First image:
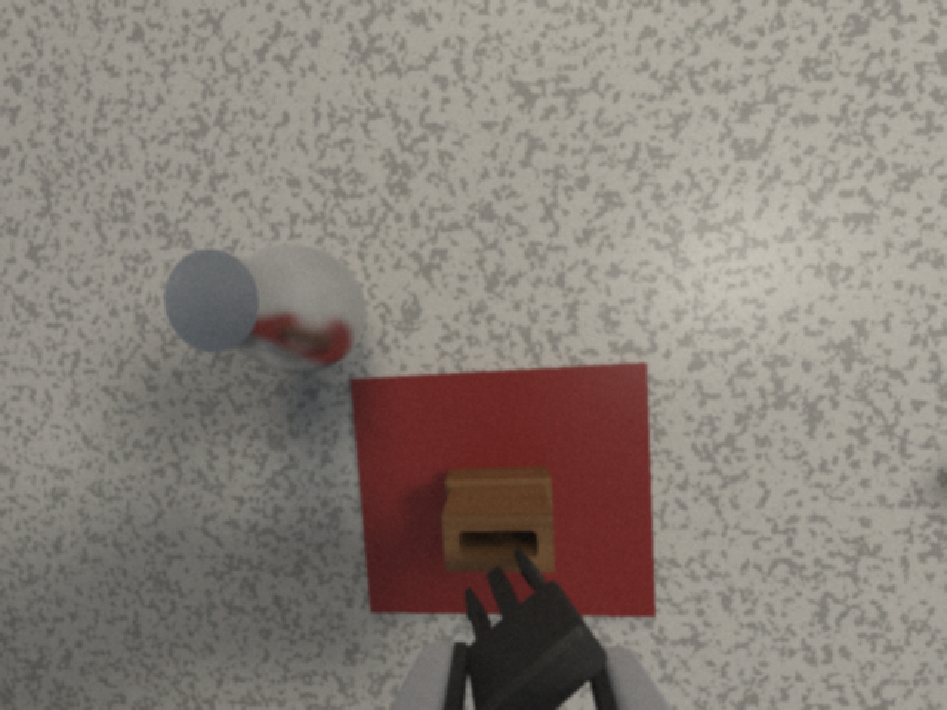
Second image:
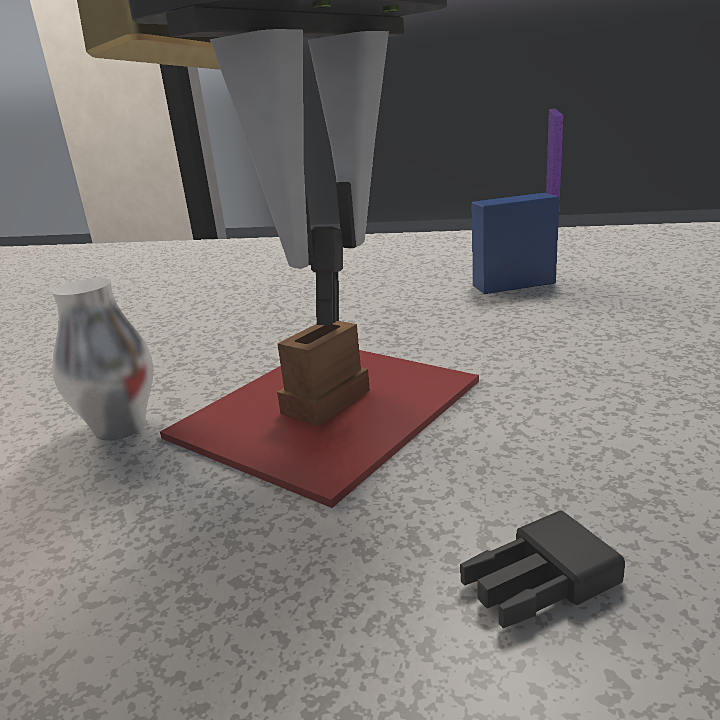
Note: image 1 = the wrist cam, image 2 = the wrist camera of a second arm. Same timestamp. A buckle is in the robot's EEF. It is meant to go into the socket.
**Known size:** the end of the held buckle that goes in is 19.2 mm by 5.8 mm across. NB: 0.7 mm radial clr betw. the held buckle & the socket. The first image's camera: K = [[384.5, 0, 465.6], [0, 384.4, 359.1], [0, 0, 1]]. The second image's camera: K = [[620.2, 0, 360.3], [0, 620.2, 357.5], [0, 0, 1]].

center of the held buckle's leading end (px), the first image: (498, 578)
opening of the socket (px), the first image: (497, 543)
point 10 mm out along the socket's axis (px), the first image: (496, 567)
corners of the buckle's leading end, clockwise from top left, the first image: (463, 591), (519, 547), (531, 565), (476, 609)
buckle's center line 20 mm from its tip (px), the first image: (520, 631)
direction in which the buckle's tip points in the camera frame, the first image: [-0.14, 0.03, 0.99]
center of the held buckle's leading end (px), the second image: (328, 322)
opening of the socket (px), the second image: (318, 333)
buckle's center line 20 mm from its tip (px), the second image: (327, 268)
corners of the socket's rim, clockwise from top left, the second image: (292, 341), (327, 323), (342, 326), (307, 344)
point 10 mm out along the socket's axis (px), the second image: (315, 308)
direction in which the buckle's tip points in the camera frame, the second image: [0.00, 0.99, 0.15]
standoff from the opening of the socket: 5.3 mm
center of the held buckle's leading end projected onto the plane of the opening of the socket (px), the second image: (329, 336)
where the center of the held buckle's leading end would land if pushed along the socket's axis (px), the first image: (498, 565)
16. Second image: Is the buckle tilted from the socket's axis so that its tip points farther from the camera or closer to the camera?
closer
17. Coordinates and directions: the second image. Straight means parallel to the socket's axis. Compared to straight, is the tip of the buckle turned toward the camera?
Yes
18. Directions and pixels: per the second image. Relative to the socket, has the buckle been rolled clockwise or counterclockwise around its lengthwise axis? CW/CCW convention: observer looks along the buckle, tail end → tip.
counterclockwise
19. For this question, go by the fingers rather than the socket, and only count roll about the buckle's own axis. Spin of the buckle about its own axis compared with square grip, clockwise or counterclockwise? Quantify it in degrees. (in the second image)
31.6° counterclockwise
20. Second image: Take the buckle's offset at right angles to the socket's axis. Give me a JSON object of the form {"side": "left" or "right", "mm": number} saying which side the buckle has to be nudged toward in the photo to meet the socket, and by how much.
{"side": "left", "mm": 4.2}
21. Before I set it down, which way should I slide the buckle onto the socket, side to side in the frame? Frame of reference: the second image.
Left
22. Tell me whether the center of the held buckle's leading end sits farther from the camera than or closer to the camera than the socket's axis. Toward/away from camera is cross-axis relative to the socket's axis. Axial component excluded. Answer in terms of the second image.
closer
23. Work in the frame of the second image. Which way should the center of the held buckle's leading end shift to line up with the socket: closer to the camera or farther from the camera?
farther
